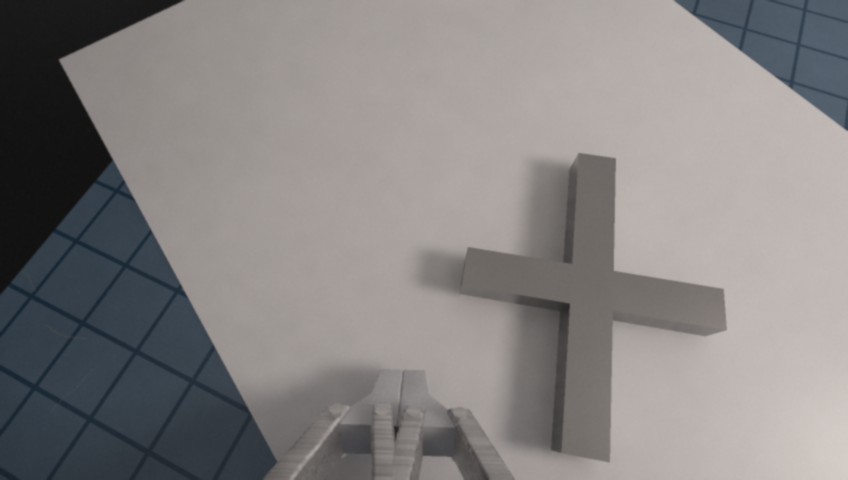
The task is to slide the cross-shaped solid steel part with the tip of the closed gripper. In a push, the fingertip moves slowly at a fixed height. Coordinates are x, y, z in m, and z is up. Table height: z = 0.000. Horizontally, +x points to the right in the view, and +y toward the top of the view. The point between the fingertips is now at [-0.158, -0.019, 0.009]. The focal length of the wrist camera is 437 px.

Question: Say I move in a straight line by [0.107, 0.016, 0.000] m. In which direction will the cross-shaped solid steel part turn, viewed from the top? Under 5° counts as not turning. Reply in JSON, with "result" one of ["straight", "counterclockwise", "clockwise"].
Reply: {"result": "counterclockwise"}

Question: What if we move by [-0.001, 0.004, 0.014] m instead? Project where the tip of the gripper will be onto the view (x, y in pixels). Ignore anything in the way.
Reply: [398, 368]
